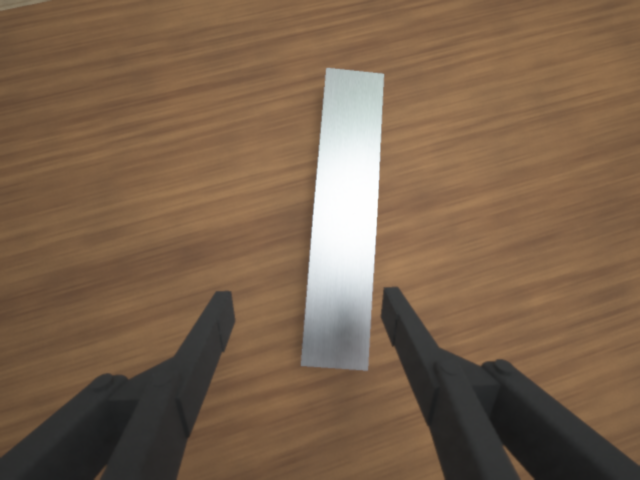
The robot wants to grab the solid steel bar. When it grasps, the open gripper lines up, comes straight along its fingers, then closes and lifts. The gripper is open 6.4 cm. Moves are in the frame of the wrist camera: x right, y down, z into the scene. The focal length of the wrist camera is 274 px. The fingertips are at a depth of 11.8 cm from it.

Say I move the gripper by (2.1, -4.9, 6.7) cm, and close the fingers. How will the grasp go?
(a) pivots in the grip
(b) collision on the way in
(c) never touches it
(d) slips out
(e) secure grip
e

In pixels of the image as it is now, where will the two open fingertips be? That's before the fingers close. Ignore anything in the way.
(295, 208) and (390, 207)

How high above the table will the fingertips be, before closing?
0.9 cm

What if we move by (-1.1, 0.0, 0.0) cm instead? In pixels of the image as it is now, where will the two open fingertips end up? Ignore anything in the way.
(208, 306) and (357, 302)

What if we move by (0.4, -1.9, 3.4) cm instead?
(260, 257) and (375, 255)

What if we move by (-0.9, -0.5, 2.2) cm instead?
(229, 286) and (354, 283)
